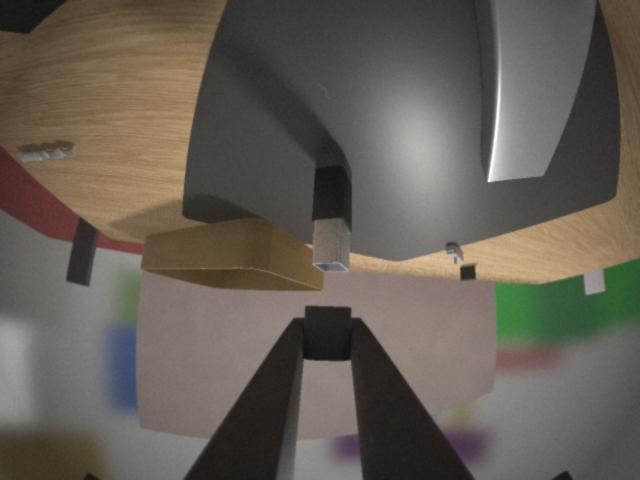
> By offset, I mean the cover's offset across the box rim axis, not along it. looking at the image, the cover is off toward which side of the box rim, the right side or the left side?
the left side
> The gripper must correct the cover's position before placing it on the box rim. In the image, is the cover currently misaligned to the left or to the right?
To the left
